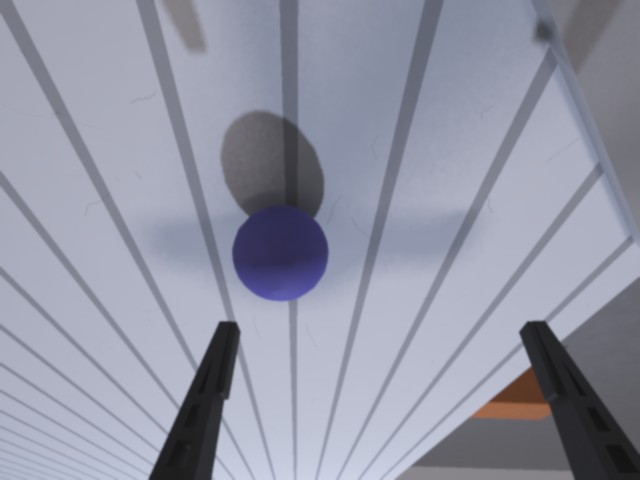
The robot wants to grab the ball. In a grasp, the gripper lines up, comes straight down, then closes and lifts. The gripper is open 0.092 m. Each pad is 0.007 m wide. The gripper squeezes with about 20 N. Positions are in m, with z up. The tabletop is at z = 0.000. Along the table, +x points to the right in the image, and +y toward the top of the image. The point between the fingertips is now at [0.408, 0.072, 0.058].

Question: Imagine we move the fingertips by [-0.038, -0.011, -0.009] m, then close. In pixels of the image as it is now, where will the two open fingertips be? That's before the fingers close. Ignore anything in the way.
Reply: [146, 315] and [395, 315]

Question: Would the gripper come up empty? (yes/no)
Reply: yes

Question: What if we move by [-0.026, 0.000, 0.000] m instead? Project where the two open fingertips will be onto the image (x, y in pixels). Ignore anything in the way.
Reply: [162, 324] and [442, 324]

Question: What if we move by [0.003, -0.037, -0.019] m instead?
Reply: [267, 328] and [478, 328]
